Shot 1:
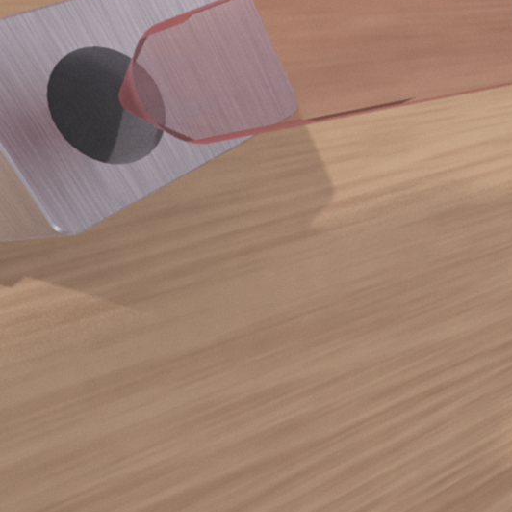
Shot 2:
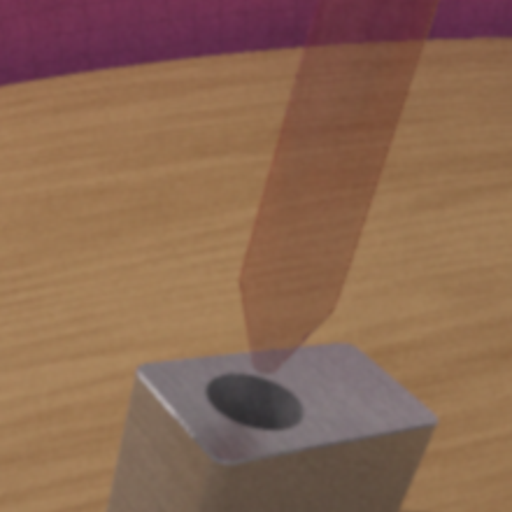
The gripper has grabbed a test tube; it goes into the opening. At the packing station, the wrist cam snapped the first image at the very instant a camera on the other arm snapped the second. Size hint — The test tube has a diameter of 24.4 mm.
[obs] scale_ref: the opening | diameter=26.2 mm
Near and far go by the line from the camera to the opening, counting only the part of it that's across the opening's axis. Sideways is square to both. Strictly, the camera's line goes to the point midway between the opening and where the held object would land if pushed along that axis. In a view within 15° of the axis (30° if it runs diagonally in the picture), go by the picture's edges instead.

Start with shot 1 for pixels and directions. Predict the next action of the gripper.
It's lined up and straight, so slide it straight in.
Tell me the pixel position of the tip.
[132, 99]
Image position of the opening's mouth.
[110, 106]
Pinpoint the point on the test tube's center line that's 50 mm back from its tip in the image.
[287, 56]
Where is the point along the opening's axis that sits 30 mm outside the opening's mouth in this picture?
[188, 83]
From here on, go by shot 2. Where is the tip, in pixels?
[263, 367]
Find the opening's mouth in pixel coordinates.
[255, 400]
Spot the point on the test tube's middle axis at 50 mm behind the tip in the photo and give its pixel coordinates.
[321, 184]
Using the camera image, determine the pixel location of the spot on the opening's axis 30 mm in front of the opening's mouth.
[286, 298]
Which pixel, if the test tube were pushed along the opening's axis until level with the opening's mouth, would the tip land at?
[253, 400]
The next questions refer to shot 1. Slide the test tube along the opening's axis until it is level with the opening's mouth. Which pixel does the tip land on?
[108, 106]
